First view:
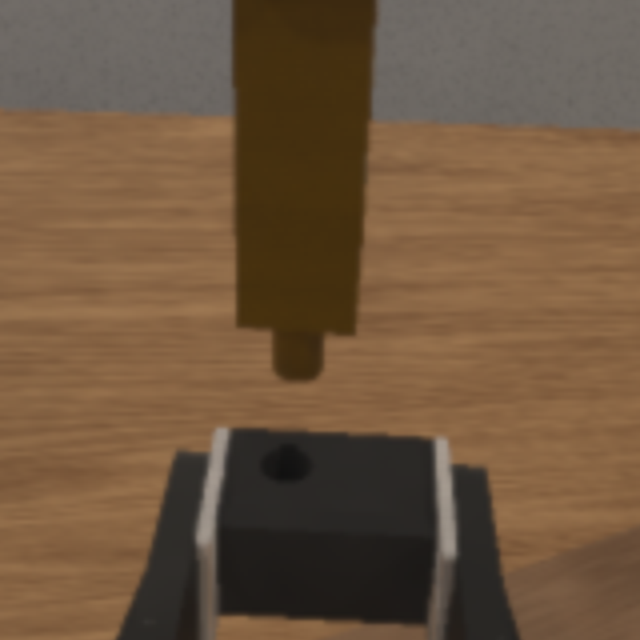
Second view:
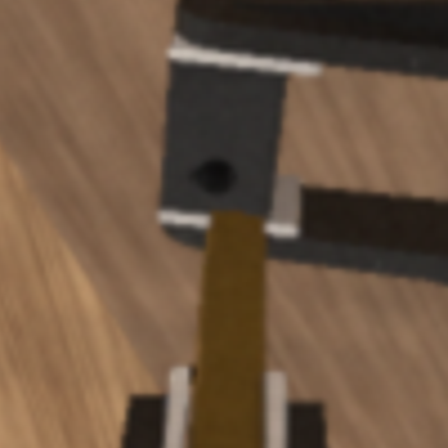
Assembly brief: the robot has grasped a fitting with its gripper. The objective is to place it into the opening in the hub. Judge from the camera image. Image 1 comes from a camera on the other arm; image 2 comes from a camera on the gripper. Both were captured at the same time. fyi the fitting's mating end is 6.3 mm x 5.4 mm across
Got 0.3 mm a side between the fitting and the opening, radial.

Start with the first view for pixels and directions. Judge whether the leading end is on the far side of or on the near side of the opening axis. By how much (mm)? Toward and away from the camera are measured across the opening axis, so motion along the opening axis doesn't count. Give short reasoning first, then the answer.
The first view: leading end at (297, 368), opening at (286, 465)
The second view: leading end at (233, 225), opening at (215, 177)
Let g be the gap along the axis, d the offset away from the first view's camera, and s the offset to the right in the first view
s ≈ 1.0 mm
In the first view it looks 10.1 mm out along the axis: 0.76 g + 0.65 d = 10.1
In the second view it looks 2.9 mm across the axis (right is positive): -1.0 d - 0.02 s = 2.9
Solving: g = 15.8 mm, d = -2.9 mm
=> 2.9 mm to the near side
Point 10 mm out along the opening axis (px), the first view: (288, 395)
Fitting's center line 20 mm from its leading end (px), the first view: (302, 195)
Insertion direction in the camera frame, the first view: [-0.03, 0.77, 0.63]
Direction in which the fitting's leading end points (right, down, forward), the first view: [-0.03, 0.77, 0.63]
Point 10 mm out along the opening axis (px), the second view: (213, 210)
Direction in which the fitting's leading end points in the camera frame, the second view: [0.03, -0.58, 0.82]
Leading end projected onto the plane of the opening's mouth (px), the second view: (235, 172)
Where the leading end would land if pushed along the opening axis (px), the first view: (294, 482)

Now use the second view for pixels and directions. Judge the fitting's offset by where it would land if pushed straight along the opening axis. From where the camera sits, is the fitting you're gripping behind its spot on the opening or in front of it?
In front
